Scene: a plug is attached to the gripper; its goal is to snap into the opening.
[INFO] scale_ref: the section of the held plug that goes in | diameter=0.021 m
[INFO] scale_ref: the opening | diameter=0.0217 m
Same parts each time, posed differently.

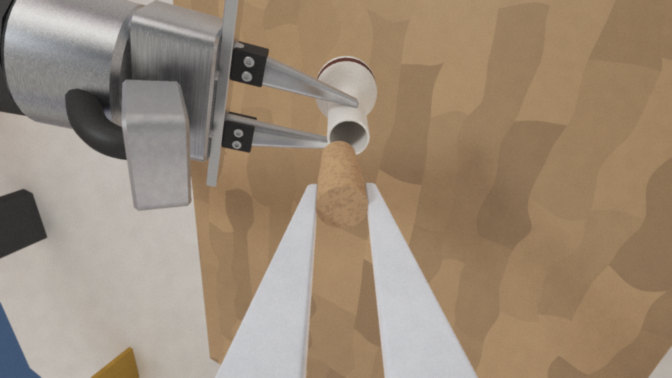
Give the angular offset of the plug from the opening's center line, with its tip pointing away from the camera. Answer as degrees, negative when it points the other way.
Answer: 1
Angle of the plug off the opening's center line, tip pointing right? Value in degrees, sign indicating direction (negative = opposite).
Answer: -2

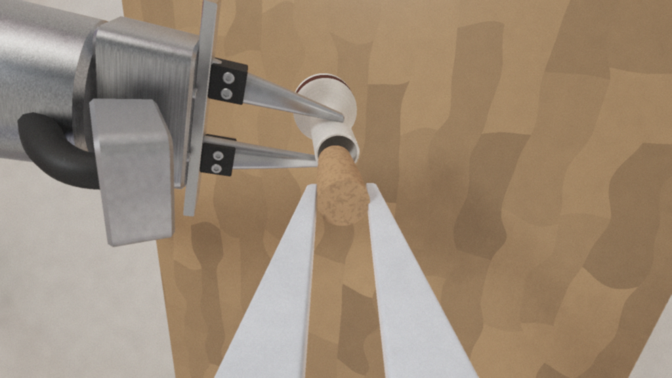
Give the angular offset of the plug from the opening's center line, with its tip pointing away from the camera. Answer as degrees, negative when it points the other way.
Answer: 4
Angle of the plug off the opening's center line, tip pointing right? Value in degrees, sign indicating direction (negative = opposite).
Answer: 1

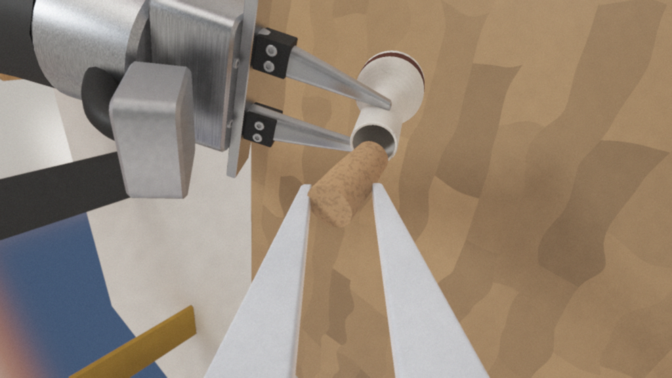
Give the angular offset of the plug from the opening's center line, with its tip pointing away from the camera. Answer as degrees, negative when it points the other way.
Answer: -5
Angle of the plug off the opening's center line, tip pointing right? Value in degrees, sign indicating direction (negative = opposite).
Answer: 16

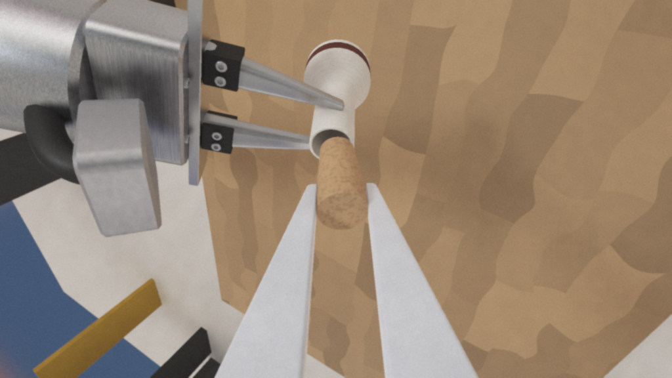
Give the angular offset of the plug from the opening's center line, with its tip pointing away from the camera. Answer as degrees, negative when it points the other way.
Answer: 4
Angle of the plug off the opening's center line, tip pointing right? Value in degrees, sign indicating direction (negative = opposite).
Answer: -5

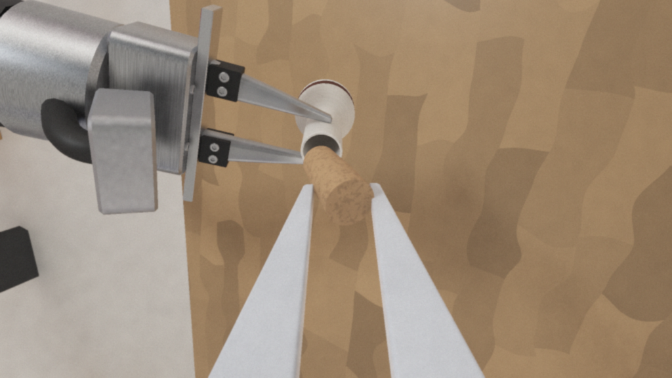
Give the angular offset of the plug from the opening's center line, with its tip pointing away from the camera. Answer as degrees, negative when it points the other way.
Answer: 3
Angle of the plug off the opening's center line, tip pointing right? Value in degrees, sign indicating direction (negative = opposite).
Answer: -19
